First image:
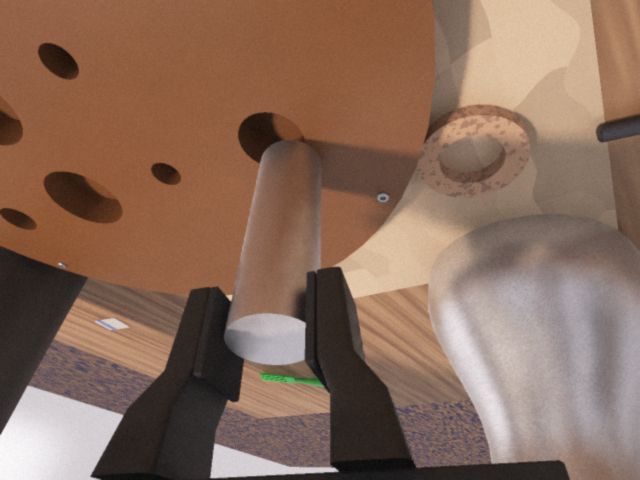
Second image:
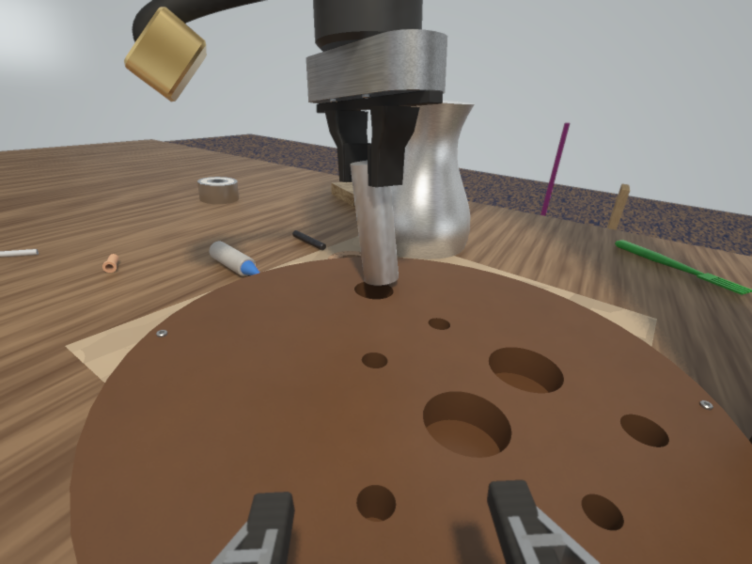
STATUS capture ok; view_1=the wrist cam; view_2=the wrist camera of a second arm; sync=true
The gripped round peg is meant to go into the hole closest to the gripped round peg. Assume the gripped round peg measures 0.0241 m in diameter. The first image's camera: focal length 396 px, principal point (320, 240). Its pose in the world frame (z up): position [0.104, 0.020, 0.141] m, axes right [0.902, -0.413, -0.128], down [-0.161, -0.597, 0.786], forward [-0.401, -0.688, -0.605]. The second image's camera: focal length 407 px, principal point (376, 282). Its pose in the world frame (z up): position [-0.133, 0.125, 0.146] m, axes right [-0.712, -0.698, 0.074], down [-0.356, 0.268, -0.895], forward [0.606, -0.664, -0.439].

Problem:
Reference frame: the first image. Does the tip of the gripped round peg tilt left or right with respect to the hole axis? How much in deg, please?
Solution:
4° left
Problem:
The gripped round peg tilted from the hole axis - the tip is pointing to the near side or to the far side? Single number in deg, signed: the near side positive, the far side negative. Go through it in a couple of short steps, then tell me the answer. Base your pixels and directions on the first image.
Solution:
If it were straight, the gripped round peg would be seen about 43° from end-on
It's seen about 34° from end-on
Its rear end leans 43 - 34 = 9° to the near side, so its tip points to the far side
Final answer: -9
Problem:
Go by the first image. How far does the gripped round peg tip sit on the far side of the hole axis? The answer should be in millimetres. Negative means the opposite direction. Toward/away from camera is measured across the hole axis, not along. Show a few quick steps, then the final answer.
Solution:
The first image: tip at (291, 167), hole at (271, 141)
The second image: tip at (381, 278), hole at (373, 289)
Let g be the gap along the axis, d the offset away from the first image's camera, and s the offset to the right in the first image
s ≈ 9.9 mm
In the first image it looks 6.6 mm out along the axis: 0.66 g + 0.75 d - 0.04 s = 6.6
In the second image it looks 4.5 mm across the axis (right is positive): 0.99 d - 0.11 s = 4.5
Solving: g = 4.2 mm, d = 5.6 mm
Final answer: 5.6
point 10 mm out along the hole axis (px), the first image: (266, 159)
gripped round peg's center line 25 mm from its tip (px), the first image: (286, 207)
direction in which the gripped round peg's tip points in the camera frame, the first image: [0.01, -0.70, 0.72]
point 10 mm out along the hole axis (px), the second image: (375, 276)
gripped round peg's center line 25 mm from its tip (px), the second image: (377, 243)
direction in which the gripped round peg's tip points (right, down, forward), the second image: [0.10, 0.92, 0.38]
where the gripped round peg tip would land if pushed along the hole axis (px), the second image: (380, 283)
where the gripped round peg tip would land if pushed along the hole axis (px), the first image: (293, 160)
